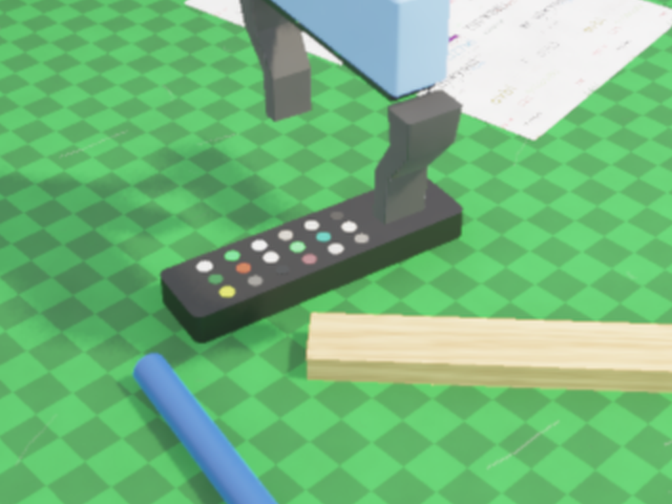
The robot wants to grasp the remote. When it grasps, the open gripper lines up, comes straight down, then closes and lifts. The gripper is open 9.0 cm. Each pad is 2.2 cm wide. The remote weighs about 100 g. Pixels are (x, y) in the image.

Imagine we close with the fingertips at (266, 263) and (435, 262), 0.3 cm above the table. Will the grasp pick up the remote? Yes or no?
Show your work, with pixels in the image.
Way in: a finger hits the remote at (263, 255).
Answer: No
